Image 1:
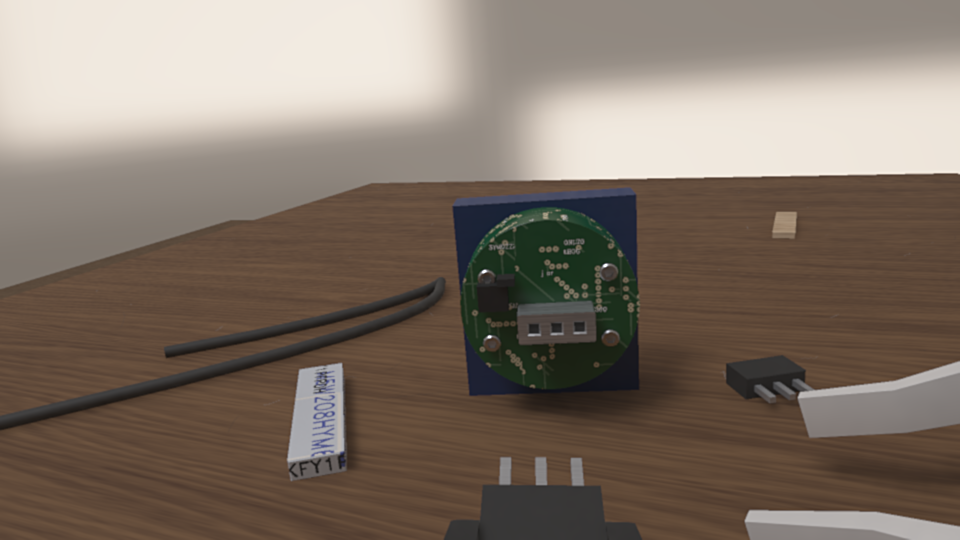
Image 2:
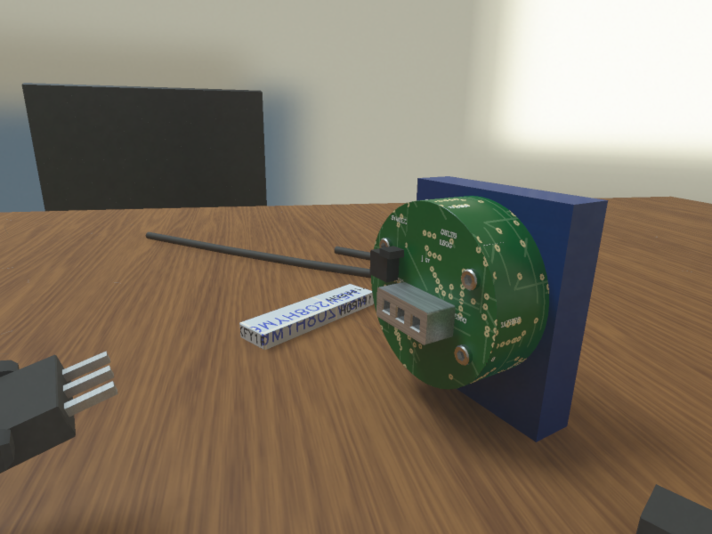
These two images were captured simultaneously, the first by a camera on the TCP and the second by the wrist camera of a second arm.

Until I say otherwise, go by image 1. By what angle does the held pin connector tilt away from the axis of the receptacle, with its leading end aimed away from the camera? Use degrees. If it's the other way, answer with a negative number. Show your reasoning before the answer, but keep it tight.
Leading end at x=540, y=461
10 mm back along its center line: x=541, y=496
If it were straight, that would be at x=541, y=486
The difference has a component of 10.2 px further from the camera
At about 4.03 px/mm, that's 10.2 / 4.03 = 2.5 mm
Its tail end leans asin(2.5 / 10) = 14° that way, so its leading end points nearer to the camera
Answer: -14
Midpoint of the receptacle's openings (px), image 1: x=556, y=328
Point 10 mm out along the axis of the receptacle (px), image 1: x=557, y=339
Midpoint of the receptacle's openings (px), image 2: x=399, y=314
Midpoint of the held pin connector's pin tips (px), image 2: x=111, y=371
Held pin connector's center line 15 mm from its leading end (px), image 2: x=45, y=401
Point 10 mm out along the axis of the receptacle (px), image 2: x=374, y=320
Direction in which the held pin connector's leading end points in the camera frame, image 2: [0.83, -0.38, 0.41]
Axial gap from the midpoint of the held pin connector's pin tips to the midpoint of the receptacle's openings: 85.1 mm
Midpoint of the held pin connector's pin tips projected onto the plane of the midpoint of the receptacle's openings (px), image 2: x=388, y=307
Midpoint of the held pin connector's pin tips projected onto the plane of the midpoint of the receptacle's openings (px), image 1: x=538, y=328
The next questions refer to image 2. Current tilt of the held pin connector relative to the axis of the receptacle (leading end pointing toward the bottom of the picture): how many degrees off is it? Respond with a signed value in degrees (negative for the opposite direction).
-13
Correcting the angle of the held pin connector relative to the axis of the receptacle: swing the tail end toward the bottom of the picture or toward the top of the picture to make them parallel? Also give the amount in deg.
13 deg up
